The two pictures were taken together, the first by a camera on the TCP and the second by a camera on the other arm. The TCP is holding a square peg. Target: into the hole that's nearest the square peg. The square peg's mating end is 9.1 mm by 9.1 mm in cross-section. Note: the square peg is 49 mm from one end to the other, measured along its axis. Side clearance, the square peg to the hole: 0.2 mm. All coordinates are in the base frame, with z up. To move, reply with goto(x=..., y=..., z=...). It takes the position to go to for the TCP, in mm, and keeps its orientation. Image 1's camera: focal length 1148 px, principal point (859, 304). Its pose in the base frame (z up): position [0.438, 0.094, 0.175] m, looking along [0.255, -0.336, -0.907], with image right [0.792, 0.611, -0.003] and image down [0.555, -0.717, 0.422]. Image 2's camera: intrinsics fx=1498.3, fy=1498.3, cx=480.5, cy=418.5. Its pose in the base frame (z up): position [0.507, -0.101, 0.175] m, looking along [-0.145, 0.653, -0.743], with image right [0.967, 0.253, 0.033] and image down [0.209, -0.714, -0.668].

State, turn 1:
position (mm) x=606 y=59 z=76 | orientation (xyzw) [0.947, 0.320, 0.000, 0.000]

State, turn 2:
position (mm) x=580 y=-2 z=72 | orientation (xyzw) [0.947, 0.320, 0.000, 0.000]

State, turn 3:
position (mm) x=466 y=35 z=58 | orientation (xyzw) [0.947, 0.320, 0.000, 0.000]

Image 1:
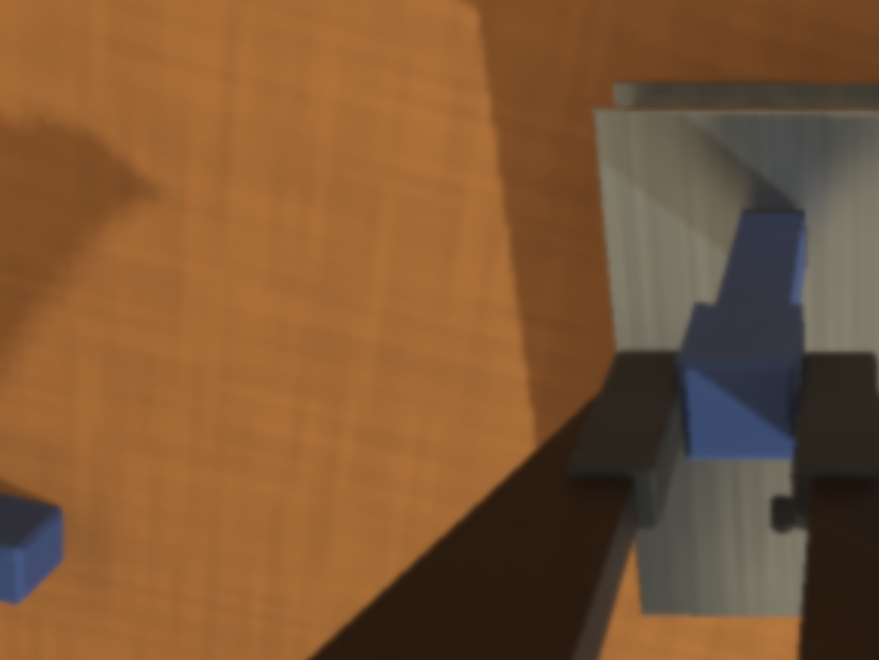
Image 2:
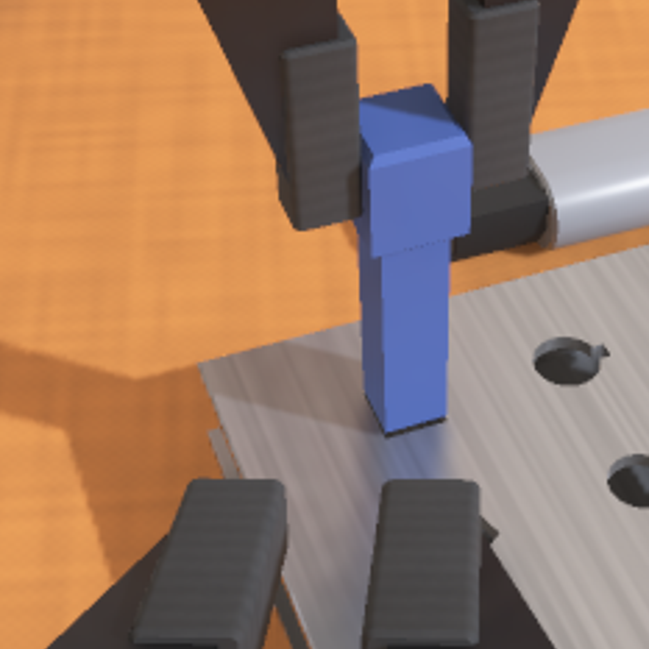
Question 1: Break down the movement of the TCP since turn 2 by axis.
x=-114 y=37 z=-14
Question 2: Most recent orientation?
[0.947, 0.320, 0.000, 0.000]
